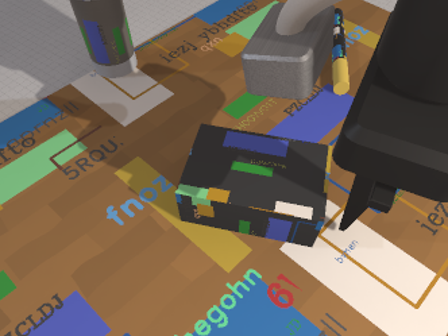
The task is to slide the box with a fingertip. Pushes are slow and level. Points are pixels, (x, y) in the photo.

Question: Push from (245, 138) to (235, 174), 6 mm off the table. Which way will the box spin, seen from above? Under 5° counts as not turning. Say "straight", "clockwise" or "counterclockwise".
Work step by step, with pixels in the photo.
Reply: In the photo, it goes mostly down.
The center of mass is at (255, 183). Projected to the push's height, it's at (254, 193).
The push's line passes left of the center of mass.
Pushing down, left of the center of mass, turns it counterclockwise.
Answer: counterclockwise
